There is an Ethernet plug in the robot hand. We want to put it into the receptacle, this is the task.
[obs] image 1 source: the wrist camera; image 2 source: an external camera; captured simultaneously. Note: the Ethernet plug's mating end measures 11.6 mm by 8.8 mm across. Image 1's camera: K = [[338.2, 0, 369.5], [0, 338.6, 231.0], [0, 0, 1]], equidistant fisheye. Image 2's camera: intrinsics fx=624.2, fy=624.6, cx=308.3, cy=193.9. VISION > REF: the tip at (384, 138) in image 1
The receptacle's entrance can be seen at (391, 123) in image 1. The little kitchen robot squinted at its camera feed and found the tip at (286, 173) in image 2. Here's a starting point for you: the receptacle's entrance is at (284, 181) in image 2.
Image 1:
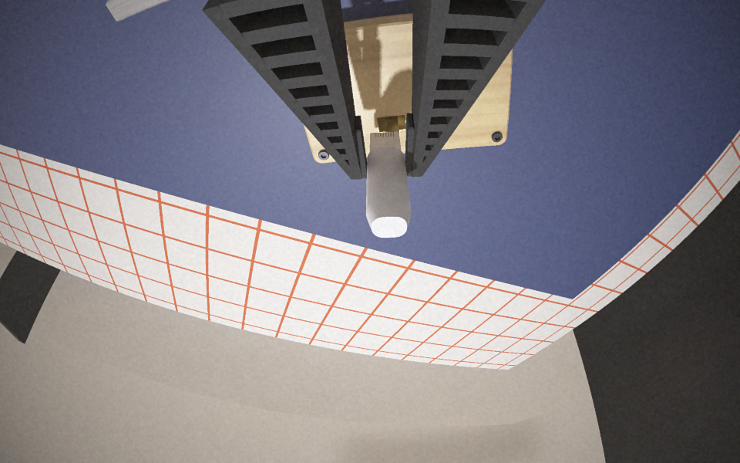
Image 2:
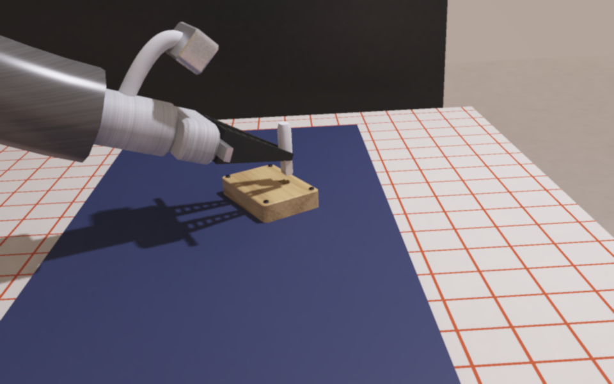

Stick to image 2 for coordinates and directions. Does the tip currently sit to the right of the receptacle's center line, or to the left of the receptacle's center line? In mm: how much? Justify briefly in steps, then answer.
Tip at (286, 173), receptacle at (284, 181)
Gap along the axis ≈ 9.5 mm
Pushed straight in, it lands at (287, 182)
Its miss has a component of 3.2 px right
Scale that way ≈ 1.03 px/mm
Offset = 3.2 / 1.03 = 3.1 mm
Answer: 3.1 mm right
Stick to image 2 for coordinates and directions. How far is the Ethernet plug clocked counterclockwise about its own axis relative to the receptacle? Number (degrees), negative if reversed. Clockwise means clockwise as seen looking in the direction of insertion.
-5
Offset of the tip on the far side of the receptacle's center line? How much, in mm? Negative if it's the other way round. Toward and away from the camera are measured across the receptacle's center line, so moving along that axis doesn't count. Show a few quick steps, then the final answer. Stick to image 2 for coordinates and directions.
Image 2: tip at (286, 173), receptacle at (284, 181)
Image 1: tip at (384, 138), receptacle at (391, 123)
Let g be the gap along the axis, d the offset away from image 2's camera, and s the offset to the right in image 2
s ≈ 3.1 mm
In image 2 it looks 8.0 mm out along the axis: 0.93 g + 0.37 d = 8.0
In image 1 it looks -3.5 mm across the axis (right is positive): 0.89 d - 0.46 s = -3.5
Solving: g = 9.5 mm, d = -2.3 mm
Answer: -2.3
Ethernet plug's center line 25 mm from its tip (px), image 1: (386, 175)
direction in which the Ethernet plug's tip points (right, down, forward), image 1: [0.01, -0.72, 0.69]
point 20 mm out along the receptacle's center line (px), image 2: (282, 162)
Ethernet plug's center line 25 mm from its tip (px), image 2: (285, 148)
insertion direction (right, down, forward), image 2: [0.04, 0.92, 0.39]
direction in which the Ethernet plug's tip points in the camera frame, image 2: [0.04, 0.92, 0.39]
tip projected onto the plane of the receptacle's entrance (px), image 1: (384, 127)
